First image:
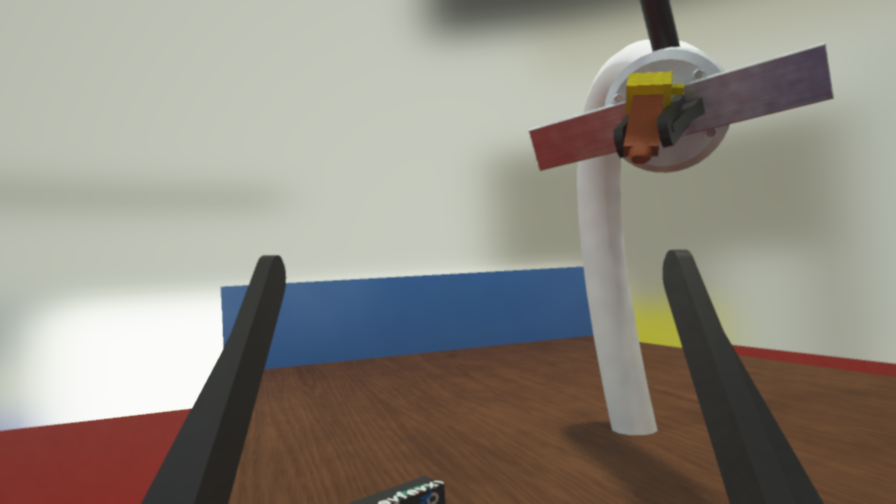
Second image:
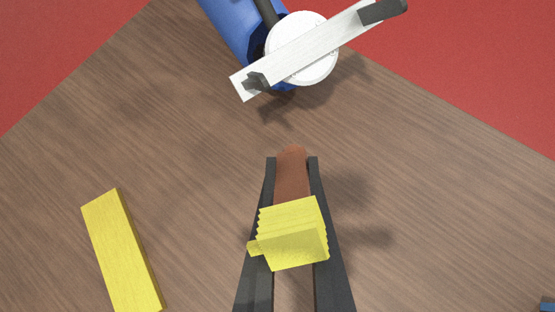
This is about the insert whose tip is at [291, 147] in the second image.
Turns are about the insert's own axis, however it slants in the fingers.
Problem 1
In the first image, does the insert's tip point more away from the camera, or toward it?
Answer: Toward
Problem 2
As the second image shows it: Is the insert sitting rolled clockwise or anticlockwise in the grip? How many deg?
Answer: Anticlockwise, 16.5°
